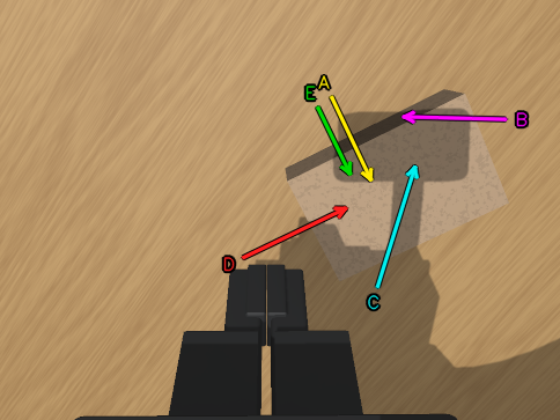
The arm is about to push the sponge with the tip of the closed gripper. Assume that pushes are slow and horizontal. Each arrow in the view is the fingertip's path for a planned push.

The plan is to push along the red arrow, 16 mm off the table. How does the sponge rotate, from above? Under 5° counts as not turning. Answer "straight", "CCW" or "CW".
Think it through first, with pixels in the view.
The push goes from (243, 257) to (345, 208).
In the view, it goes mostly right.
The center of mass is at (392, 184).
The push's line passes through the center of mass.
Pushing right, through the center of mass, slides it with almost no turn.
Answer: straight
